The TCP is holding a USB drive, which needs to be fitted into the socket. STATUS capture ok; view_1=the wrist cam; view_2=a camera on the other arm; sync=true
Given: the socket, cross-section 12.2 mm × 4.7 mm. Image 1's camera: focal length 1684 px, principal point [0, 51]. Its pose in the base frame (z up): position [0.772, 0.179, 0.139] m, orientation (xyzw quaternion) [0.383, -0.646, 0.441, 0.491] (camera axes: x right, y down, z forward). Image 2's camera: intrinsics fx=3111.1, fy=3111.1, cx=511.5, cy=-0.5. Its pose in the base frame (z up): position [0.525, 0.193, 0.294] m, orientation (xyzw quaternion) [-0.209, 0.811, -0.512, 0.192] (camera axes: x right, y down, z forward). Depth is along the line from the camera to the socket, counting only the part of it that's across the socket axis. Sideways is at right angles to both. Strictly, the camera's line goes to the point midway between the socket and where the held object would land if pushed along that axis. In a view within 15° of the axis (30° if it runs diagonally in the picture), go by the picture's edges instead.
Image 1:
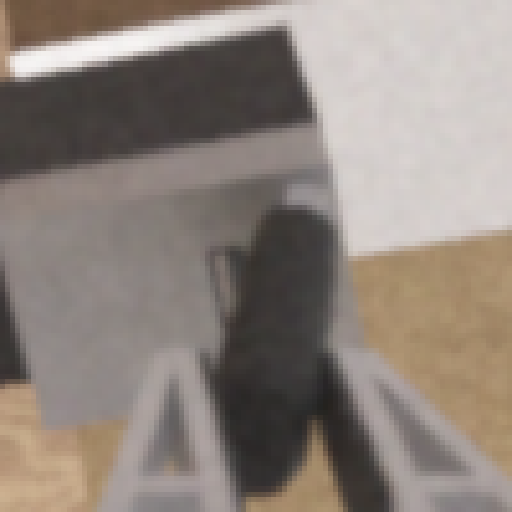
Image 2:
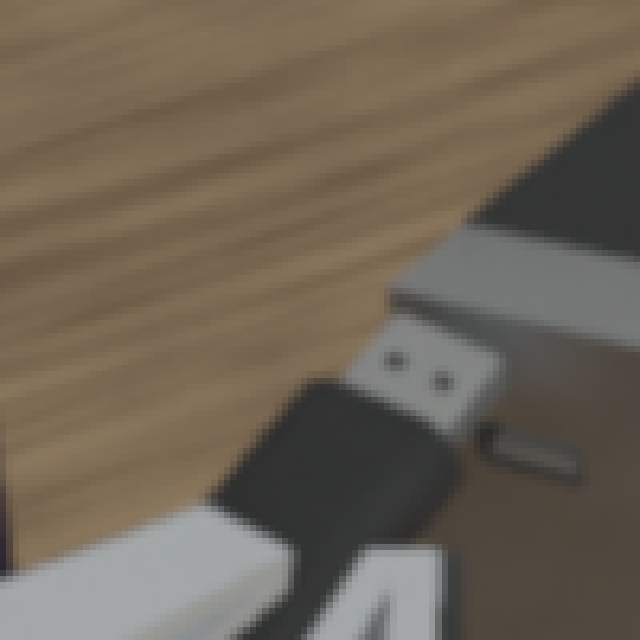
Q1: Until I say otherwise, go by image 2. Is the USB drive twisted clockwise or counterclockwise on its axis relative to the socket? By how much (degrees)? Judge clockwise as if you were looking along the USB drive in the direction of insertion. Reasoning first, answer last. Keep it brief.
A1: Across its leading end, its midline runs from [399, 326] to [505, 372]
Matched to the socket, that would run from [401, 336] to [504, 362]
So it's rolled about 13° clockwise
So: Clockwise, 13°

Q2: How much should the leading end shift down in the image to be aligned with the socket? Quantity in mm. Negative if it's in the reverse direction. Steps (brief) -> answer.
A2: Leading end at [452, 349], socket at [528, 453]
Gap along the axis ≈ 0.8 mm
Pushed straight in, it lands at [456, 345]
Its miss has a component of 128.3 px up in the image
Scale that way ≈ 10.47 px/mm
Offset = 128.3 / 10.47 = 12.3 mm
So: 12.3

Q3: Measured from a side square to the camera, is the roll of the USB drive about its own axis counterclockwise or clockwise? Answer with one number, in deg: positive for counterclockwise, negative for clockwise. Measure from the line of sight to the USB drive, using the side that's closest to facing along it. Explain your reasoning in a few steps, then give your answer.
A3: Across its leading end, its midline runs from [399, 326] to [505, 372]
Square to the camera, that would run from [403, 309] to [500, 389]
So it's rolled about 27° counterclockwise
So: 27

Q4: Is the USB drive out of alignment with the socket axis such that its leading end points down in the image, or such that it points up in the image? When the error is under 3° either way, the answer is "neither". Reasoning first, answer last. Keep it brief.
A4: Leading end at [452, 349]
20 mm back along its center line: [337, 489]
If it were straight, that would be at [331, 453]
The difference has a component of 30.2 px down in the image
At about 11.0 px/mm, that's 30.2 / 11.0 = 2.7 mm
Its back end leans asin(2.7 / 20) = 8° that way, so its leading end points up in the image
So: Up

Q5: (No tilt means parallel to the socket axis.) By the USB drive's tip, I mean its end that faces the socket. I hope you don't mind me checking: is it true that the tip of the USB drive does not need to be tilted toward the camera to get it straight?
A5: Yes
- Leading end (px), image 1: [305, 227]
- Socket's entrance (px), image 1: [232, 290]
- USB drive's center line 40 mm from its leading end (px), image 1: [265, 397]
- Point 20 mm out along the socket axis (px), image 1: [245, 368]
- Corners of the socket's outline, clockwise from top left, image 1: [205, 250], [242, 243], [260, 329], [223, 336]
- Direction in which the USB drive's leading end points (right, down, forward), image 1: [0.27, -0.34, 0.90]
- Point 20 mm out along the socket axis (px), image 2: [412, 562]
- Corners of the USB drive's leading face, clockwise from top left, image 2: [398, 310], [505, 356], [506, 388], [400, 342]
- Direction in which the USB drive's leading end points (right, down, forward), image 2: [0.51, -0.57, 0.64]
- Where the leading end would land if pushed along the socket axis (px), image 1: [304, 225]

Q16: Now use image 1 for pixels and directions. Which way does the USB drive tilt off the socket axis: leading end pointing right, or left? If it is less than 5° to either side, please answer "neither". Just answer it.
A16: Right
